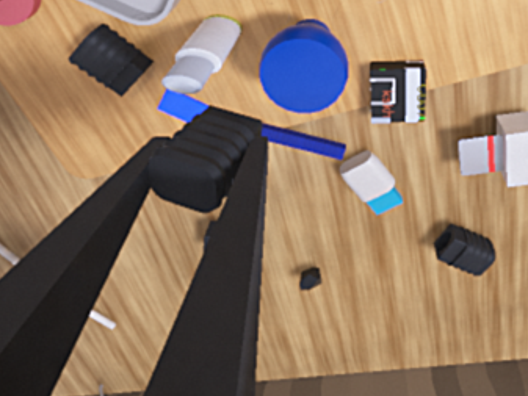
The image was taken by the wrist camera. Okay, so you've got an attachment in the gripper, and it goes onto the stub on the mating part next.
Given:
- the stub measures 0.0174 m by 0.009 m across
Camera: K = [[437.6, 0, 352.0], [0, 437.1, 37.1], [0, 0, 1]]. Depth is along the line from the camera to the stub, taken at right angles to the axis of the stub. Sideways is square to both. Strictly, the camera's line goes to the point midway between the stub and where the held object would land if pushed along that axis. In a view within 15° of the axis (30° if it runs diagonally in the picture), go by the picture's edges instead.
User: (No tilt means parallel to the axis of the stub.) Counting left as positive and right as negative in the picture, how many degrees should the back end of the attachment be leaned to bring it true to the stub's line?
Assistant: -14.3°
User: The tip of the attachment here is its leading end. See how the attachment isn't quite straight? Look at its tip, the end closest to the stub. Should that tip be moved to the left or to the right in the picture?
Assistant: Left
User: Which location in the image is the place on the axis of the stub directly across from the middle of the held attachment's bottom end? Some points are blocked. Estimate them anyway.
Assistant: (161, 114)
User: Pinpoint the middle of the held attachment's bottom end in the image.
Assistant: (235, 127)
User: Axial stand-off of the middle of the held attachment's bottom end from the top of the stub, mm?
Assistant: 21 mm
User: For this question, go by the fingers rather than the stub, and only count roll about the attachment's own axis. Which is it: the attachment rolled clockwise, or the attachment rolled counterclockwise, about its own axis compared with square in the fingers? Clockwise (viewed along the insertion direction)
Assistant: Clockwise
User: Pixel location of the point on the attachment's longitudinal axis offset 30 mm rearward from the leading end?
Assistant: (190, 175)
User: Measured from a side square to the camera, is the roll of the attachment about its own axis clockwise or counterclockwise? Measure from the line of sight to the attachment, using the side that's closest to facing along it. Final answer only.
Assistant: Counterclockwise
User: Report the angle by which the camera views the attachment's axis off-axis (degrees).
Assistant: 44.1°
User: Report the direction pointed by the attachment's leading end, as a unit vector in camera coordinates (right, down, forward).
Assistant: [0.26, -0.35, 0.90]
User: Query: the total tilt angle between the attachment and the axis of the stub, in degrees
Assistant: 15.2°
